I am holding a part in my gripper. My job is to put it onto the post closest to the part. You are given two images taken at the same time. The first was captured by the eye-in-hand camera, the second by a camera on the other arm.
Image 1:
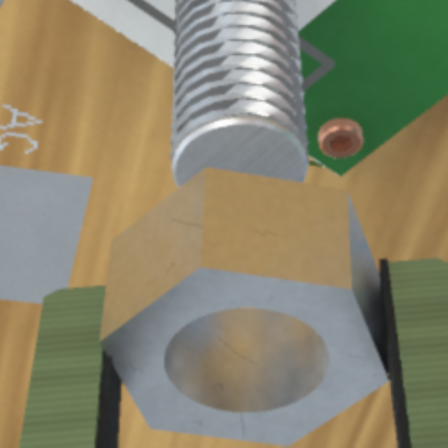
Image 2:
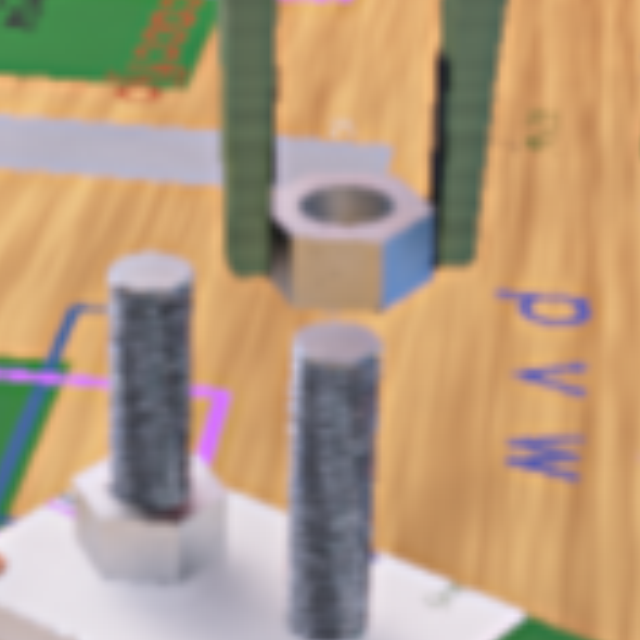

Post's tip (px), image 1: (239, 170)
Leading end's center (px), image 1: (249, 258)
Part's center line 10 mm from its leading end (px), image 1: (247, 359)
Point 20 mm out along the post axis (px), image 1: (244, 362)
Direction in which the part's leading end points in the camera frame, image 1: [-0.05, -0.61, 0.79]
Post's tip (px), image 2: (338, 340)
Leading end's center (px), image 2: (346, 277)
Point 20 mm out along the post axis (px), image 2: (344, 199)
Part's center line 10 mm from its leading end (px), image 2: (346, 206)
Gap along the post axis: 9 mm
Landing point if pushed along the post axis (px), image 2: (343, 342)
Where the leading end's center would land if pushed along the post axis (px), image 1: (246, 175)
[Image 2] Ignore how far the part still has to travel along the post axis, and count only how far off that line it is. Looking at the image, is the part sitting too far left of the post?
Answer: No
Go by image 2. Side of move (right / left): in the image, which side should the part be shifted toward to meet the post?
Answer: Left
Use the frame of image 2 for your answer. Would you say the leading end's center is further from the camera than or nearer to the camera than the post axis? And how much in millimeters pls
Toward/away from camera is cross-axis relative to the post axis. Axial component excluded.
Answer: Nearer, 1 mm
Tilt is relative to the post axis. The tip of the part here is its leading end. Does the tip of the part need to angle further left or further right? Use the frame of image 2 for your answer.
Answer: Further left
